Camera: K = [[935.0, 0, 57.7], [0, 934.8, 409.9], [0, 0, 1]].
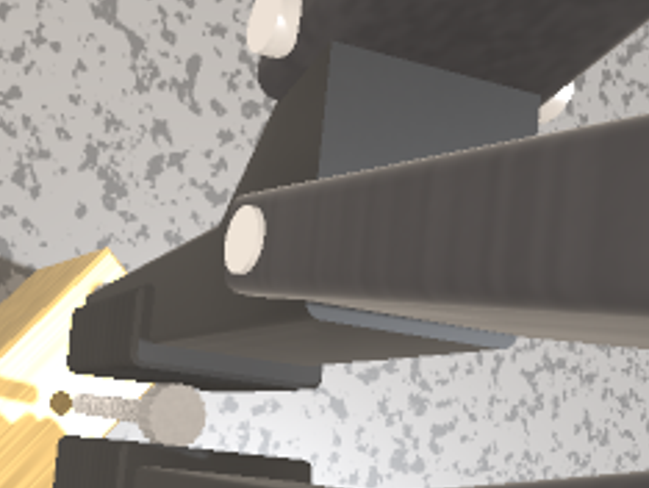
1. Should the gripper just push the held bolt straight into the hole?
No. Swing the held bolt's back end 2° toward the top of the picture, pivoting on its tip. Then guide it straight in.
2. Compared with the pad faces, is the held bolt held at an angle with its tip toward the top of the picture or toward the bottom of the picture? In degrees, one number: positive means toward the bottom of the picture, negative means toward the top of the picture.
-2
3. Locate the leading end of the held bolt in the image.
(81, 403)
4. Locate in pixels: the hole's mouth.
(60, 403)
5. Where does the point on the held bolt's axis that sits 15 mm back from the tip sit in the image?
(131, 410)
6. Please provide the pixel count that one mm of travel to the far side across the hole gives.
6.5
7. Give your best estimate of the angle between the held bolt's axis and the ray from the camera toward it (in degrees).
24
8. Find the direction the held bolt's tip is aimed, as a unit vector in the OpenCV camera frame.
[-0.38, -0.06, 0.92]
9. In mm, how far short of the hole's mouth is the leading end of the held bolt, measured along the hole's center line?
6.7 mm
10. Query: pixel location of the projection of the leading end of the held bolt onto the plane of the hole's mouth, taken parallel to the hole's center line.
(61, 403)
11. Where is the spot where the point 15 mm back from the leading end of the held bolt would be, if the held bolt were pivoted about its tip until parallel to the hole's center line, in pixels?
(133, 405)
